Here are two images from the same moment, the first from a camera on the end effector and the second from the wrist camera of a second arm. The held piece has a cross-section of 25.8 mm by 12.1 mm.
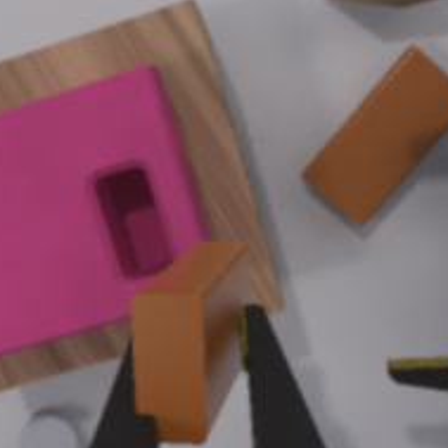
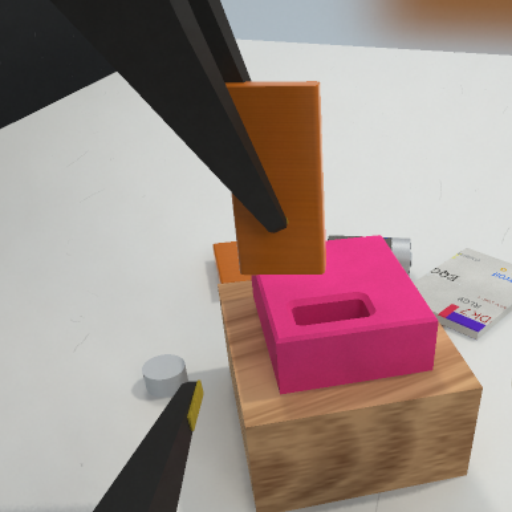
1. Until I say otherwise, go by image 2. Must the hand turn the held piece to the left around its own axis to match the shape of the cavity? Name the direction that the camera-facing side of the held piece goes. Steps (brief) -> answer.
Across its tip, its midline runs from (242, 268) to (325, 267)
Matched to the cavity, that would run from (242, 272) to (324, 263)
So it's rolled about 16° to the left
Answer: no
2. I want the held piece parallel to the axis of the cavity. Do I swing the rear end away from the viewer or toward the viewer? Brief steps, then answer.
If it were straight, the held piece would be seen about 61° from end-on
It's seen about 70° from end-on
Its rear end leans 70 - 61 = 9° away from the viewer, so its tip points toward the viewer
Answer: toward
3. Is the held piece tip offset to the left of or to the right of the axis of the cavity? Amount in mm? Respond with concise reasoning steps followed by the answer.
Tip at (284, 267), cavity at (330, 308)
Gap along the axis ≈ 28.9 mm
Pushed straight in, it lands at (289, 344)
Its miss has a component of 42.9 px to the left
Scale that way ≈ 2.84 px/mm
Offset = 42.9 / 2.84 = 15.1 mm
Answer: 15.1 mm left
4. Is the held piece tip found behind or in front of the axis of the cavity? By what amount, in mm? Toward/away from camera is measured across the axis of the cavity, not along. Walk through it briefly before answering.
Tip at (284, 267), cavity at (330, 308)
Gap along the axis ≈ 28.9 mm
Pushed straight in, it lands at (289, 344)
Its miss has a component of 34.7 px toward the viewer
Scale that way ≈ 1.58 px/mm
Offset = 34.7 / 1.58 = 22.0 mm
Answer: 22.0 mm in front
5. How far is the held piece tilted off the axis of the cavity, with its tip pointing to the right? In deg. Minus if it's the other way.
+1
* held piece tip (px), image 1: (223, 298)
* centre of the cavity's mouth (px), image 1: (133, 225)
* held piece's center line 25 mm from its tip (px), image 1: (201, 328)
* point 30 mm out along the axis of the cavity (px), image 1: (115, 242)
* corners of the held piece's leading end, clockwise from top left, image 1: (194, 241), (249, 241), (251, 355), (198, 353)
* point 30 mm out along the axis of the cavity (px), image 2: (329, 232)
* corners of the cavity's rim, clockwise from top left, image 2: (289, 302), (361, 293), (372, 313), (297, 323)
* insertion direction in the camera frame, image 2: [-0.02, 0.78, 0.63]
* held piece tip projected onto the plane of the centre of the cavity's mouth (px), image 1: (226, 275)
